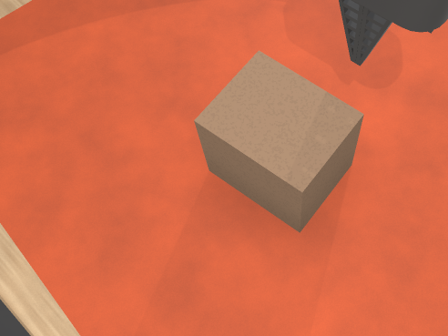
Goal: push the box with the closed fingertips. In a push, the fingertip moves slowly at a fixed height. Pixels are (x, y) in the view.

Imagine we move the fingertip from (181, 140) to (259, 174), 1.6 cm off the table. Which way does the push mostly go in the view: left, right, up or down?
right

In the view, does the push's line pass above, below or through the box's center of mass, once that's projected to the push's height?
Below it

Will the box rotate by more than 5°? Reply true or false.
true
